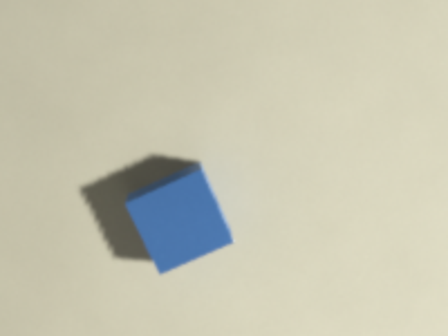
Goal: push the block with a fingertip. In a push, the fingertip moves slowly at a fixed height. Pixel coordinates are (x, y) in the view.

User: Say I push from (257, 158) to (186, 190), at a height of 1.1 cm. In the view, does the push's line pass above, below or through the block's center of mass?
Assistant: Above it

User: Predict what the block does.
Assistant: It slides, and turns counterclockwise by about 30° (seen from above).
